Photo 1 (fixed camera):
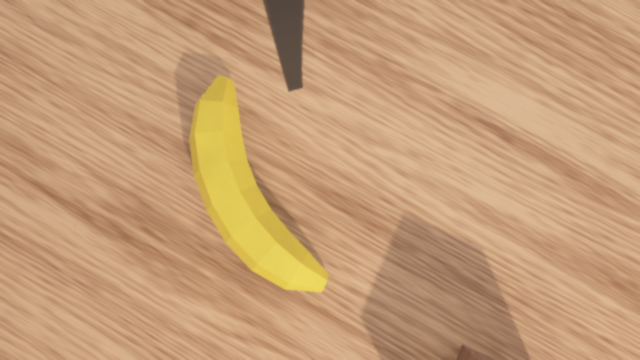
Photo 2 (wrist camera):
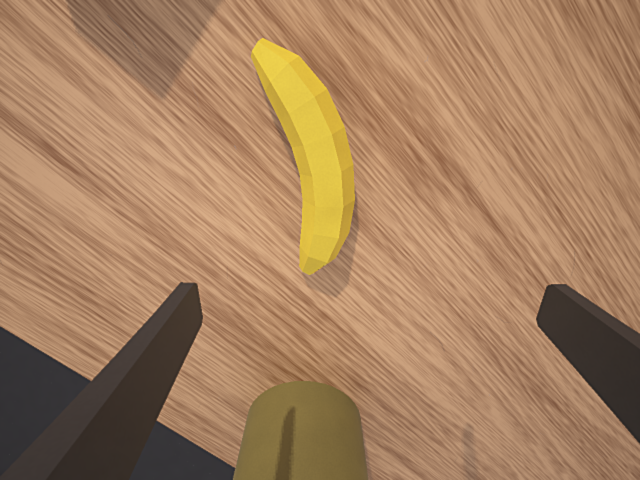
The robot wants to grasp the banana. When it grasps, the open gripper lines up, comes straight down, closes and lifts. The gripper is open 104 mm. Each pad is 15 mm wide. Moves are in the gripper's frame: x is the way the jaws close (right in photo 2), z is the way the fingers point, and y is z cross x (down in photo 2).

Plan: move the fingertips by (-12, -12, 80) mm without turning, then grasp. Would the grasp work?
Yes.

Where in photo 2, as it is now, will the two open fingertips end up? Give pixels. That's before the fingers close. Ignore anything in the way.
(226, 192) and (428, 193)

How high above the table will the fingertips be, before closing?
7 mm

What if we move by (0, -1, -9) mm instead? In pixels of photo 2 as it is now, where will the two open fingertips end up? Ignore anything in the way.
(189, 316) and (561, 317)

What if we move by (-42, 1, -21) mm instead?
(4, 353) and (424, 354)
